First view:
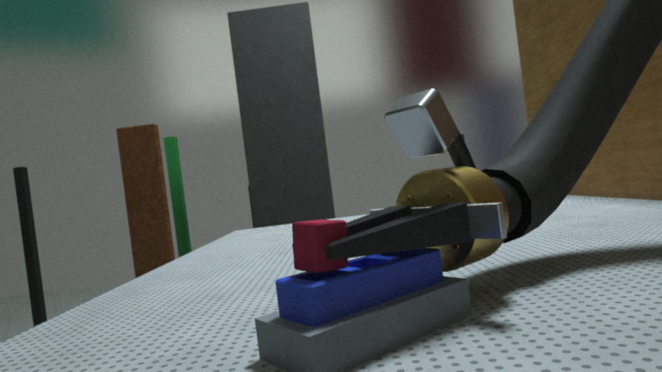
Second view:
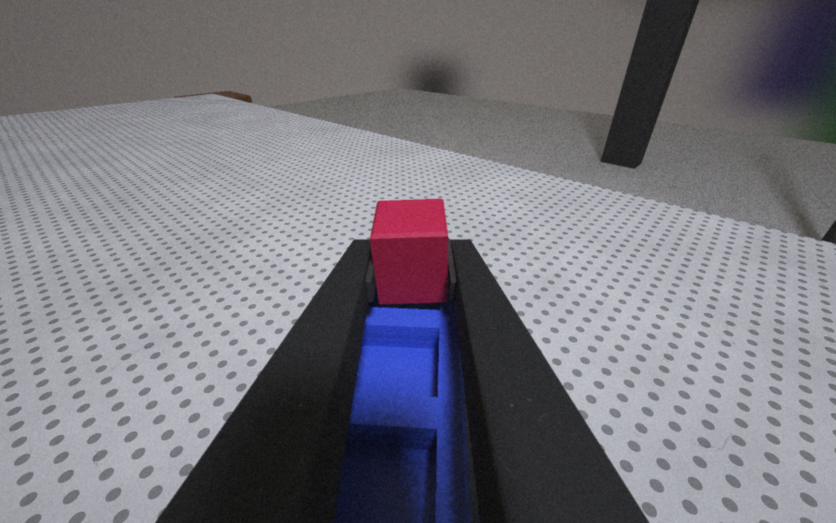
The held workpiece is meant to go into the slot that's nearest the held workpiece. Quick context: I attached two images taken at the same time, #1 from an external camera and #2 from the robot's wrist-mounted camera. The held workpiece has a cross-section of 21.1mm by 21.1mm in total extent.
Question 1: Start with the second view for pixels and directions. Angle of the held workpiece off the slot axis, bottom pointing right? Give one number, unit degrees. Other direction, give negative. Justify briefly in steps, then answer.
Bottom at (413, 283)
20 mm back along its center line: (410, 233)
If it were straight, that would be at (413, 230)
The difference has a component of 2.7 px left
At about 3.3 px/mm, that's 2.7 / 3.3 = 0.8 mm
Its upper end leans asin(0.8 / 20) = 2° that way, so its bottom points right
=> 2

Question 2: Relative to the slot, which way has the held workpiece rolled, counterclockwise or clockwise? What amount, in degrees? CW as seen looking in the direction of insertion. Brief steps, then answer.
Across its bottom, its midline runs from (385, 284) to (442, 282)
Matched to the slot, that would run from (385, 282) to (442, 283)
So it's rolled about 4° counterclockwise
=> 4 deg counterclockwise

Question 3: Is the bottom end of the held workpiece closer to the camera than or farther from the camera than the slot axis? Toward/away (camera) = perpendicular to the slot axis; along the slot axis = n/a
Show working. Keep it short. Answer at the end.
The second view: bottom at (413, 283), slot at (406, 286)
The first view: bottom at (321, 268), slot at (322, 274)
Let g be the gap along the axis, d the offset away from the second view's camera, and s the offset to the right in the second view
s ≈ 2.6 mm
In the second view it looks 0.8 mm out along the axis: 0.8 g + 0.61 d - 0.01 s = 0.8
In the first view it looks 3.1 mm out along the axis: 0.98 g - 0.12 d + 0.15 s = 3.1
Solving: g = 2.5 mm, d = -2.0 mm
=> closer
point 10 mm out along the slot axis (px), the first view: (319, 256)
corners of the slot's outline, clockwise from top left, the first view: (292, 277), (326, 268), (352, 271), (317, 281)
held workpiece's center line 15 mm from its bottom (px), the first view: (319, 241)
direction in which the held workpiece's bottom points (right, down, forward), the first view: [0.05, 1.00, -0.01]
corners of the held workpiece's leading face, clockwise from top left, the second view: (387, 266), (440, 264), (443, 302), (382, 304)
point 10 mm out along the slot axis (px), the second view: (405, 261)
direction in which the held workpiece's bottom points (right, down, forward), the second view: [0.04, 0.80, 0.60]
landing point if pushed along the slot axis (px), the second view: (413, 289)
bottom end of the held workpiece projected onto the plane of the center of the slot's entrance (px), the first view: (321, 273)
